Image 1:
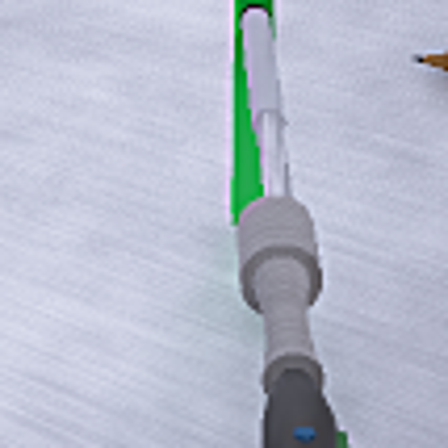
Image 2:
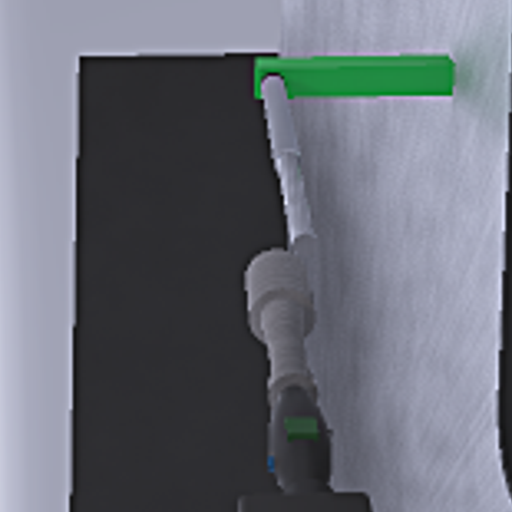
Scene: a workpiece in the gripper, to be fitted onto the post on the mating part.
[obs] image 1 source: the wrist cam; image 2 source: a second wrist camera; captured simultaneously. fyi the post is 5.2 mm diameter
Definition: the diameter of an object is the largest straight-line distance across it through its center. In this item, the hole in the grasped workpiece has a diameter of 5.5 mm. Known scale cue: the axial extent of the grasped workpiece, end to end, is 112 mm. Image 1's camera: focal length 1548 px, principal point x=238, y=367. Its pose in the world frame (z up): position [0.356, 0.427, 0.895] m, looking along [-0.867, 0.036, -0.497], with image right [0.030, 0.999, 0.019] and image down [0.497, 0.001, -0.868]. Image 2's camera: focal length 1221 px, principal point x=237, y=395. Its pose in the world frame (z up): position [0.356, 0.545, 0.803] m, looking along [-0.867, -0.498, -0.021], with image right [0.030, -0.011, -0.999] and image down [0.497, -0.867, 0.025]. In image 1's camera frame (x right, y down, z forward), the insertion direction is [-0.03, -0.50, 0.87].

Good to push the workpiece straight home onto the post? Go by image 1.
Not yet. Move the workpiece 1 mm to the right and 7 mm further from the camera. Then push it straight on.
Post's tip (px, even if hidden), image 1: x=283, y=236
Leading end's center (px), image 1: x=275, y=229
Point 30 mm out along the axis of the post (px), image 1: x=294, y=319
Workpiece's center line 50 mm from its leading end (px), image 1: x=293, y=385
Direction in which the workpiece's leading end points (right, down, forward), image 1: [-0.03, -0.50, 0.87]
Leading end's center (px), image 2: x=276, y=277
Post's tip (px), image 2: x=304, y=244
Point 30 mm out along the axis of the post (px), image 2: x=316, y=306
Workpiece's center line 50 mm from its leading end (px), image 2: x=293, y=399
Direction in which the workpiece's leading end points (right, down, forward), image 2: [-0.03, -0.50, 0.87]
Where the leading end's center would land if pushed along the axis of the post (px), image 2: x=273, y=255
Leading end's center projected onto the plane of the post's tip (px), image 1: x=271, y=201
